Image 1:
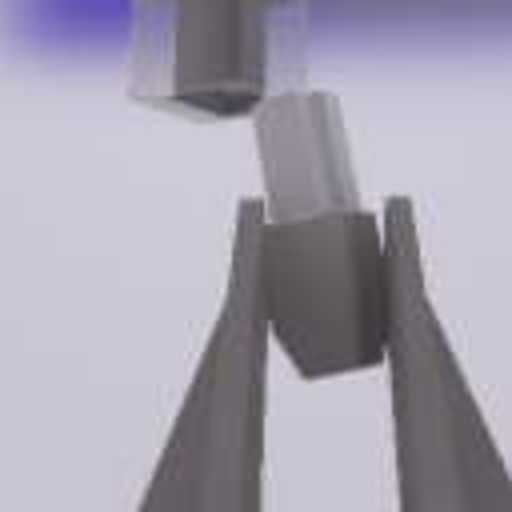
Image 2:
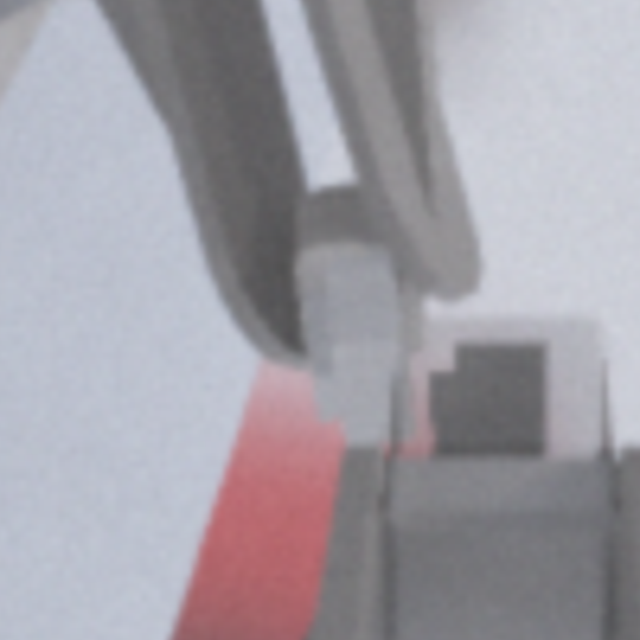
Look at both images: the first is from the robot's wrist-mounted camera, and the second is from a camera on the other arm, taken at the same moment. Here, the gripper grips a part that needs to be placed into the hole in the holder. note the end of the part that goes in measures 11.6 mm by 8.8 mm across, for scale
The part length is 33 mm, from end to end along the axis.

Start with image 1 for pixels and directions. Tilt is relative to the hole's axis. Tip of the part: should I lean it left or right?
Right.

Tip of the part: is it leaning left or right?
Left.

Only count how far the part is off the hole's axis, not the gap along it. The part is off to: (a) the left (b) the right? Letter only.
b

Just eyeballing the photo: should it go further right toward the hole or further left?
It should go further left.

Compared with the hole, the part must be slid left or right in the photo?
Left

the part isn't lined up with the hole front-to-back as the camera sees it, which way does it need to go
back, away from the camera

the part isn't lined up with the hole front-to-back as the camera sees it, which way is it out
forward, toward the camera
